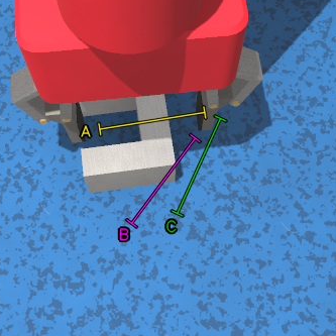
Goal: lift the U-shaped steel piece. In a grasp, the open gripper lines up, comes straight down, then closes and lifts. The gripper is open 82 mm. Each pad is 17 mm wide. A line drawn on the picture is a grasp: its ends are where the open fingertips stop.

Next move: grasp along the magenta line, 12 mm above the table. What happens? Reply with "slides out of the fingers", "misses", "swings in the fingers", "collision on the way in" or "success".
slides out of the fingers
